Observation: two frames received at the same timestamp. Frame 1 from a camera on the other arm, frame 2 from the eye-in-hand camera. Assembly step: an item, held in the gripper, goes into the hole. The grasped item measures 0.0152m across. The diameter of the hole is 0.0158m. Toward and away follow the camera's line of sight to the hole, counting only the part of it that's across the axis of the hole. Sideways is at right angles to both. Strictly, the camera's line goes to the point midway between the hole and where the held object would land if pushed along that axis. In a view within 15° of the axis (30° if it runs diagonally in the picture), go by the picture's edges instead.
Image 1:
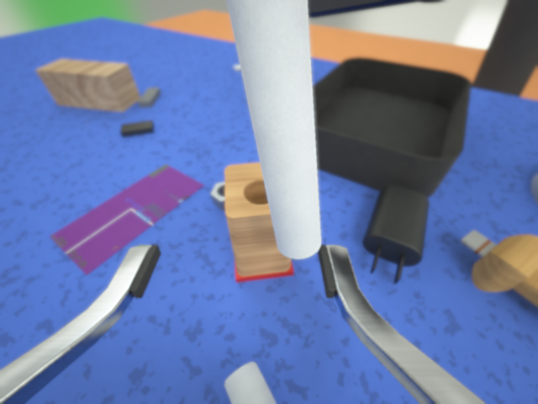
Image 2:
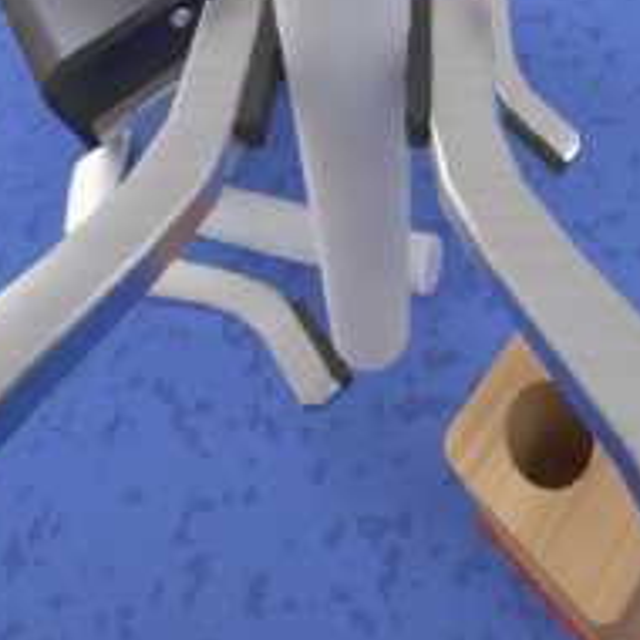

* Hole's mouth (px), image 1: [260, 191]
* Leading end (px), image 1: [299, 243]
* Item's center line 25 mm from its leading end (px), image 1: [291, 183]
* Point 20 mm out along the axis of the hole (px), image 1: [259, 155]
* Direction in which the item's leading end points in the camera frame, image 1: [0.16, 0.80, 0.58]
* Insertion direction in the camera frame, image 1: [0.00, 0.69, 0.73]
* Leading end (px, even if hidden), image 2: [371, 327]
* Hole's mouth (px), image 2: [548, 431]
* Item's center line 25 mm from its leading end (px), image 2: [366, 271]
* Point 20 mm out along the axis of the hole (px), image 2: [533, 389]
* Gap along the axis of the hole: 6.8 mm
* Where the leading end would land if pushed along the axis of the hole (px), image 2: [380, 341]
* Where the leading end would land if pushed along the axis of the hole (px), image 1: [297, 254]
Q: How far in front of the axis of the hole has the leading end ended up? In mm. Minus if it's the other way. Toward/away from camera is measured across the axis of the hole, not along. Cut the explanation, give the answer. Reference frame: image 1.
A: 32.6
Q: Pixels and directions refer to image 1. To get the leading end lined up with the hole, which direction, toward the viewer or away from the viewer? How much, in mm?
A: 32.6 mm away
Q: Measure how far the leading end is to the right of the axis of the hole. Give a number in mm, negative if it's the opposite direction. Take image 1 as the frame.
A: 15.7
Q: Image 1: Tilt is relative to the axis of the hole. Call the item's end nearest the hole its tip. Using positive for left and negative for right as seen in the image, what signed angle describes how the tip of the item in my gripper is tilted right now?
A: -10°
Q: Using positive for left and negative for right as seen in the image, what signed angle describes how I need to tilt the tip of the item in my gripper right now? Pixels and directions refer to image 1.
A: 10°
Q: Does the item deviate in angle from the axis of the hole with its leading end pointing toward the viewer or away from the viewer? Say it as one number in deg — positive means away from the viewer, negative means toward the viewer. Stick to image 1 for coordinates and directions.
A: -10
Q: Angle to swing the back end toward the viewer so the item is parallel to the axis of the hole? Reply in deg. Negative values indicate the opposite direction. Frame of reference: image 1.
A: 10
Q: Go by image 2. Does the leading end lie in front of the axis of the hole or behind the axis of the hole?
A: Behind
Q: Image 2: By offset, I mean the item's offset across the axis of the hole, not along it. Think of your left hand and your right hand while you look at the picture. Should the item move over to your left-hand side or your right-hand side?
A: It should move over to the right-hand side.
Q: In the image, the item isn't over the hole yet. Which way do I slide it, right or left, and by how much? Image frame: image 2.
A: Right, 19.6 mm
